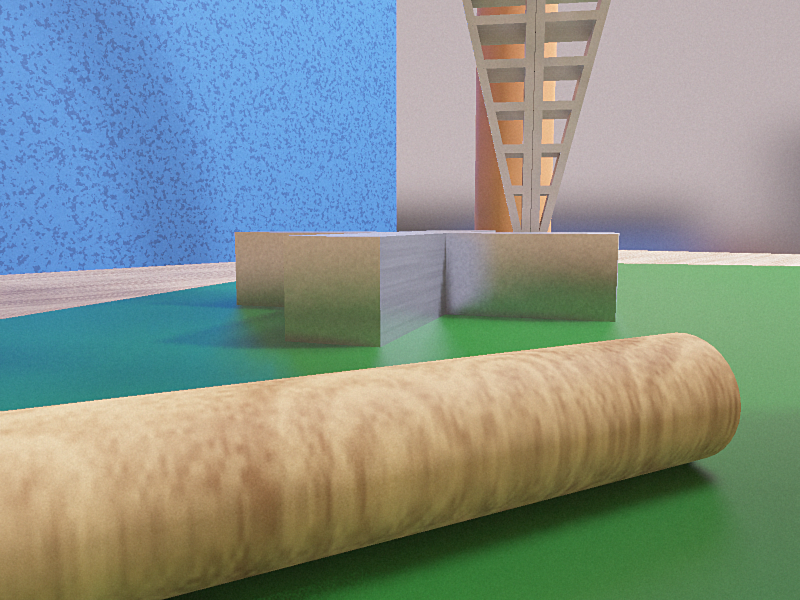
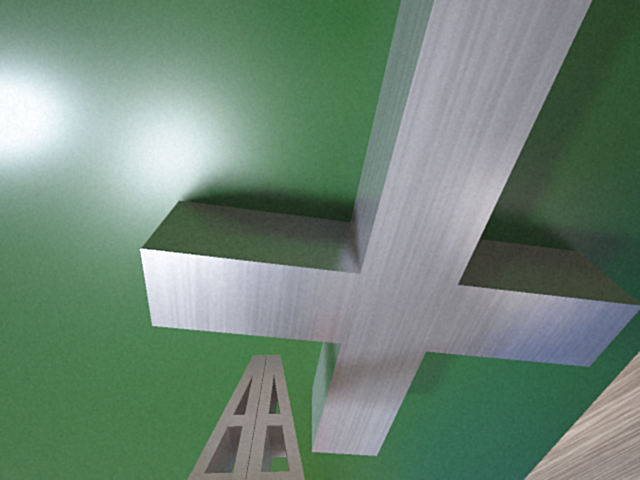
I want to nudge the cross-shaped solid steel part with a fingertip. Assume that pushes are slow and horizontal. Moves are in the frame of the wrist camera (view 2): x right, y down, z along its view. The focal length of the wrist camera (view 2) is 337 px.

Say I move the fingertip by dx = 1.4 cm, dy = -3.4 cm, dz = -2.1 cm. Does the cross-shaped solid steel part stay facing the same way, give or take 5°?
No.
